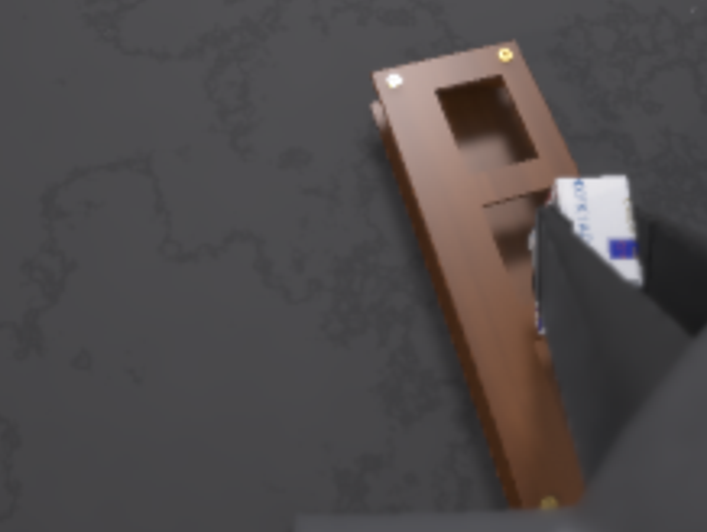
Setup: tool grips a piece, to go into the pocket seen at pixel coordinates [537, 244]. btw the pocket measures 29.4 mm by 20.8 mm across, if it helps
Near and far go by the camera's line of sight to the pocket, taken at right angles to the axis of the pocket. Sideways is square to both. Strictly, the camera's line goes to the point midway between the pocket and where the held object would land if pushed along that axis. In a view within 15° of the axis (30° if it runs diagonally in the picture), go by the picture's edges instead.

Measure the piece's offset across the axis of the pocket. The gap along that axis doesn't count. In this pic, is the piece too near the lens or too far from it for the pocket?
Too near

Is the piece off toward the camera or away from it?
toward

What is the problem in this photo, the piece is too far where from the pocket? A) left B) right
B

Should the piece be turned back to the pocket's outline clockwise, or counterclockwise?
counterclockwise
